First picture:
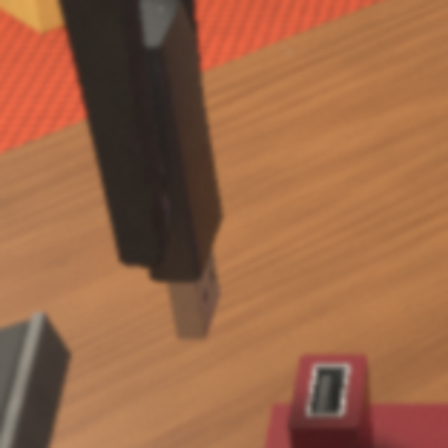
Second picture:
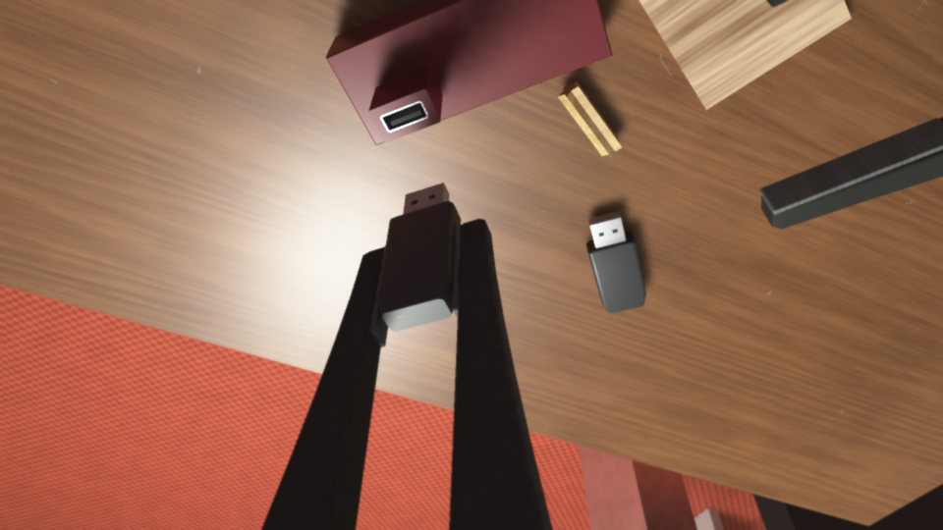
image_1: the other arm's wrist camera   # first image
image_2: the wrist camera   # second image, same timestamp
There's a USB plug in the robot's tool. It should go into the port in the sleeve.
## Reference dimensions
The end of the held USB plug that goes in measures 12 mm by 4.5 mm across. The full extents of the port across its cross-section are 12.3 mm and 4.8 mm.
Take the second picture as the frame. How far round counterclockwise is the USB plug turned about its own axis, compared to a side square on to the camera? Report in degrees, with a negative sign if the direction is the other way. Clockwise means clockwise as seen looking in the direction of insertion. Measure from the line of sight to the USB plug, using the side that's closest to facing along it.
27.1

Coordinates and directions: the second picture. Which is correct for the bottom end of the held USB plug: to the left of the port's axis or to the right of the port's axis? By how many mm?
Right, 9.5 mm

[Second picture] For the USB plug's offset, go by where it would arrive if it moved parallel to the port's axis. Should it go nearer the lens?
Yes

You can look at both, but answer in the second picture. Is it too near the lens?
No

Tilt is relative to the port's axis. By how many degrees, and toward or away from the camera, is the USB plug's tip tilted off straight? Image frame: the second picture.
1.5 degrees, toward the camera.

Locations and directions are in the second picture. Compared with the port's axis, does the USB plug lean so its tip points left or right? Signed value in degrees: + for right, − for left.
-0.6
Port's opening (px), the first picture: (328, 389)
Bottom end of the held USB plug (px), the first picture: (199, 316)
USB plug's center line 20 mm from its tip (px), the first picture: (179, 202)
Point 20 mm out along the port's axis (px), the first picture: (318, 281)
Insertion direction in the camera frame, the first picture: [0.05, 0.81, 0.58]
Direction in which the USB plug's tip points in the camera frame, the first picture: [0.08, 0.82, 0.57]
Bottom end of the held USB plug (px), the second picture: (427, 194)
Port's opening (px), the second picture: (404, 116)
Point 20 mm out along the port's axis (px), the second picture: (397, 151)
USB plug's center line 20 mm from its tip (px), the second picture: (423, 237)
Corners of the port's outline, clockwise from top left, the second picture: (381, 117), (420, 101), (427, 116), (389, 131)
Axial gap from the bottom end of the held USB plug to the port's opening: 13.4 mm
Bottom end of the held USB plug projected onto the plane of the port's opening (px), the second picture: (429, 169)
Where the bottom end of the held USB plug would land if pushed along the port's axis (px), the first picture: (209, 387)
